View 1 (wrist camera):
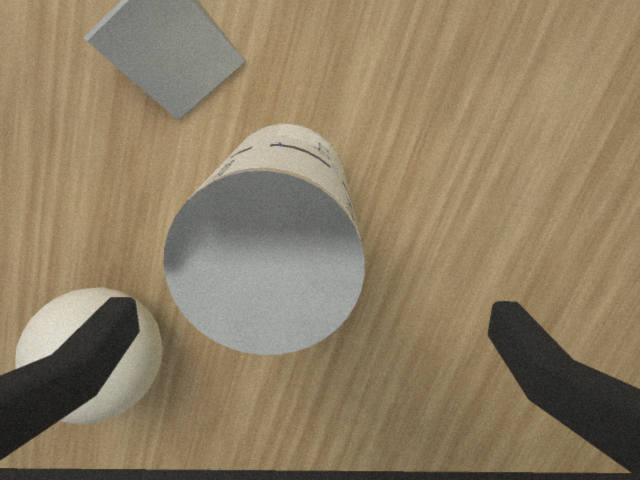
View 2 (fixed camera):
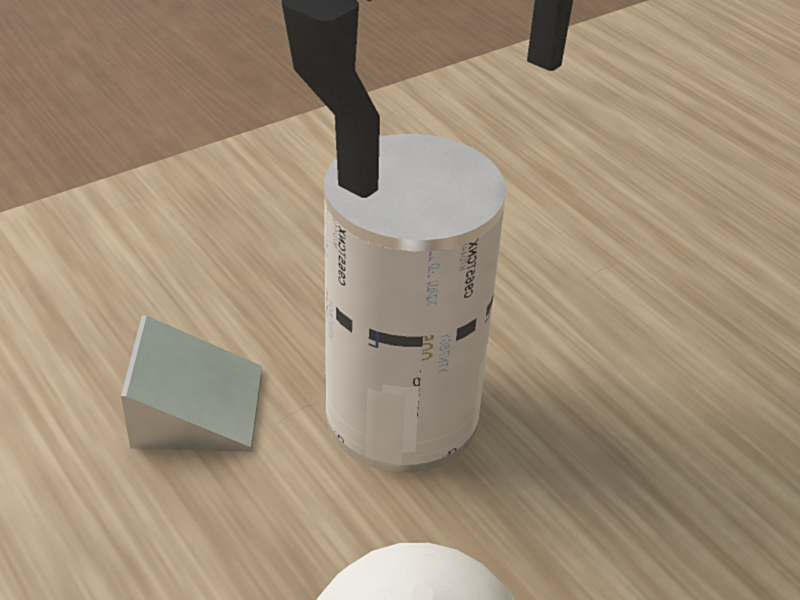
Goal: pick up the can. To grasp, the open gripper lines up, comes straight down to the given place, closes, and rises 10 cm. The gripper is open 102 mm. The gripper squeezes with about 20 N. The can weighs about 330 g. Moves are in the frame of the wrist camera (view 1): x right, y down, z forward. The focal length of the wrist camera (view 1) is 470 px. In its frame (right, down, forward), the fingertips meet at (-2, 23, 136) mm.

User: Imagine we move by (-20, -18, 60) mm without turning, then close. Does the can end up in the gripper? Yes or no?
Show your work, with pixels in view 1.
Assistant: Open fingertips: (147, 249) and (391, 252)
Their height above the table: 81 mm
Way in: clear.
The fingers overlap it by 41 mm from their tips.
Width at the pads: 64 mm
Once gripped, the pads press on it about 10° from head-on.
Weight: about 330 g
Center of mass: (278, 214), 10 mm horizontally from the middle of where it's gripped
The pads can hold that.
Answer: Yes
